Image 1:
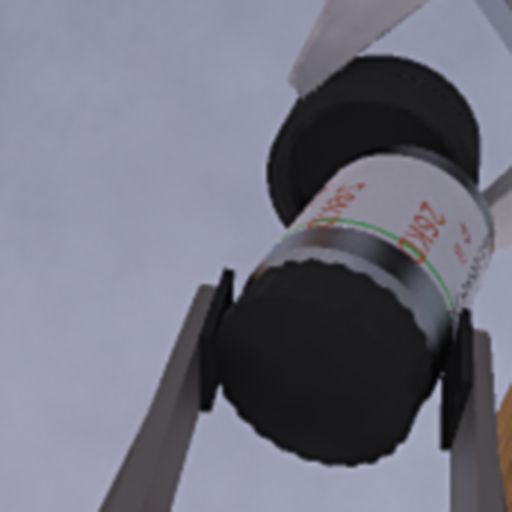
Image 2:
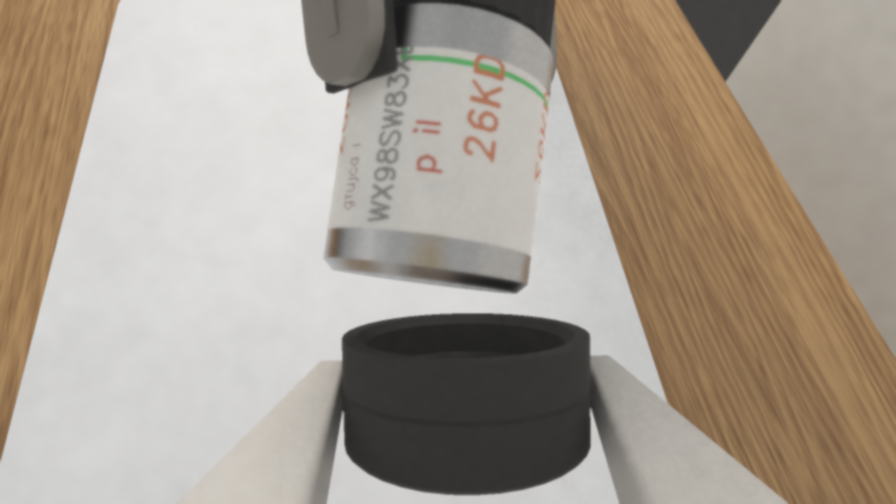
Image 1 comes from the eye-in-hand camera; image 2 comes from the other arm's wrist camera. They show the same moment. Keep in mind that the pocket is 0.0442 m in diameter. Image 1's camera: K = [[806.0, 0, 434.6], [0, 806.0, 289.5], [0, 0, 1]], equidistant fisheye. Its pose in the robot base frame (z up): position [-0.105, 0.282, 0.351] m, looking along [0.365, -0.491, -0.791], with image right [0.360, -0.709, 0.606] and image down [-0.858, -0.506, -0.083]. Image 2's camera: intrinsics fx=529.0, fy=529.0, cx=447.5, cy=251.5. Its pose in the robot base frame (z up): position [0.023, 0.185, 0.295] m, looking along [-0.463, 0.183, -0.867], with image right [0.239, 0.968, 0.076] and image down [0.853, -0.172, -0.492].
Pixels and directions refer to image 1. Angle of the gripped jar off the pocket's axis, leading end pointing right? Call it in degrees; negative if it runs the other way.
11
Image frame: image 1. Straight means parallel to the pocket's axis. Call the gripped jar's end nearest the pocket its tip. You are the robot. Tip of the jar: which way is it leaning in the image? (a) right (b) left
a
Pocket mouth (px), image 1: [370, 187]
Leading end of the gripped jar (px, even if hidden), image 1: [410, 222]
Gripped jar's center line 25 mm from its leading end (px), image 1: [376, 277]
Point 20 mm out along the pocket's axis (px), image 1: [357, 229]
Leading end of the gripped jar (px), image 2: [424, 282]
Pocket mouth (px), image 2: [465, 332]
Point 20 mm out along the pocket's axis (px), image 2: [463, 242]
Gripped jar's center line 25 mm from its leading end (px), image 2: [440, 164]
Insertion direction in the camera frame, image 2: [0.02, 1.00, 0.04]
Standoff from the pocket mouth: 12.2 mm
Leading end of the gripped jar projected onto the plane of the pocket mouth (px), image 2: [425, 340]
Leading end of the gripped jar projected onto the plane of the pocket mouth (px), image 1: [416, 197]
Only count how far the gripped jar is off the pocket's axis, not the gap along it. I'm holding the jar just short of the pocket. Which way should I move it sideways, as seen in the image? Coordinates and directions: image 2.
Right.
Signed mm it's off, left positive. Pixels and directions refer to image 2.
8.5 mm
